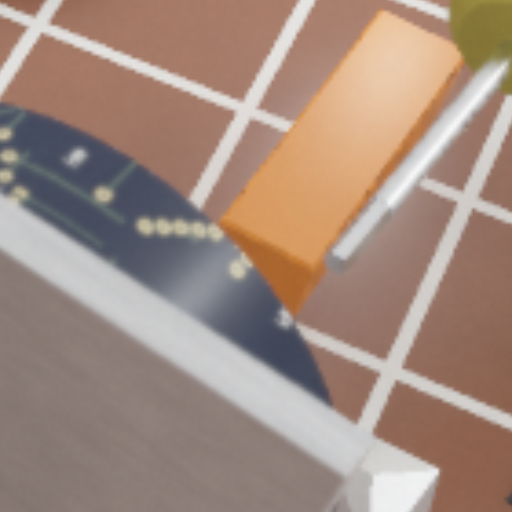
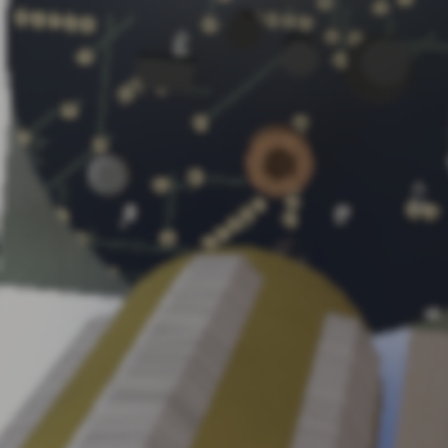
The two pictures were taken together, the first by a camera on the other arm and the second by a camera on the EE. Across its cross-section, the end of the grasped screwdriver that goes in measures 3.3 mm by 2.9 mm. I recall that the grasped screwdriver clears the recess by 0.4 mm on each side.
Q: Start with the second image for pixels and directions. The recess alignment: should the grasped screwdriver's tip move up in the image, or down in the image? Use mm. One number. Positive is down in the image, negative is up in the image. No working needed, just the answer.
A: -3.8
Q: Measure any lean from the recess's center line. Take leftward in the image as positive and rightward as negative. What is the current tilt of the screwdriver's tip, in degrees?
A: -6°
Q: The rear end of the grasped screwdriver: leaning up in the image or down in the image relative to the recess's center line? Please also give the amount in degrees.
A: 1° up
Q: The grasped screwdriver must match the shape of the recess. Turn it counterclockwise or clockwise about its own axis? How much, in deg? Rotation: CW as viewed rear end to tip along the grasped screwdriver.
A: Hard to tell from this view: probably between 5° clockwise and 30° counterclockwise. I'd look again from closer, or from another side.
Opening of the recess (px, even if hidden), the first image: x=187, y=380
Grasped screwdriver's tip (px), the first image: x=334, y=264
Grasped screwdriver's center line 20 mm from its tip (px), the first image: x=425, y=155
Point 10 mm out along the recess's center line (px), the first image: x=235, y=326
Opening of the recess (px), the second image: x=279, y=164
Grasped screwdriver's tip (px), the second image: x=291, y=253
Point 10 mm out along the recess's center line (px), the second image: x=280, y=181
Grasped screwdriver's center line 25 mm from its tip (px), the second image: x=264, y=321
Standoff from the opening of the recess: 26.4 mm
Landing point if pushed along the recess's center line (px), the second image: x=286, y=197
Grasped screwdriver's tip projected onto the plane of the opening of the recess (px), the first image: x=211, y=404
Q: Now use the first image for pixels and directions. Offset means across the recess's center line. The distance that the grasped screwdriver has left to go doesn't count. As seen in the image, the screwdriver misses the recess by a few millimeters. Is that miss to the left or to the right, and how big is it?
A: To the right, 3.8 mm
